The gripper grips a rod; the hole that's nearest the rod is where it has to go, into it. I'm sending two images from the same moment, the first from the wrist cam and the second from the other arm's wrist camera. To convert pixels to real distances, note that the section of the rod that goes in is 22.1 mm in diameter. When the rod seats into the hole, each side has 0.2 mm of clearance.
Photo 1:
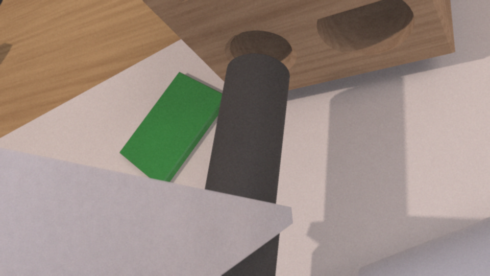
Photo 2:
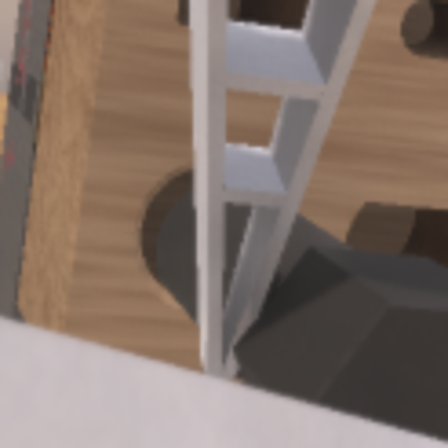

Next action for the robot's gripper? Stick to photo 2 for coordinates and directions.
It's lined up and straight, so push it straight in.
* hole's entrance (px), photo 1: [260, 54]
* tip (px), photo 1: [258, 71]
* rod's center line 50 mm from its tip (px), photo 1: [238, 206]
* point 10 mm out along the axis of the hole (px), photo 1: [257, 77]
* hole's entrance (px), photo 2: [210, 237]
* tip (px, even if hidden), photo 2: [223, 247]
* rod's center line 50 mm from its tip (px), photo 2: [326, 336]
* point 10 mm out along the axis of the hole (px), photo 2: [227, 251]
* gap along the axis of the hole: 7.4 mm
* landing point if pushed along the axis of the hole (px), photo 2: [211, 237]
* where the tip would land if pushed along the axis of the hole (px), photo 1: [260, 54]
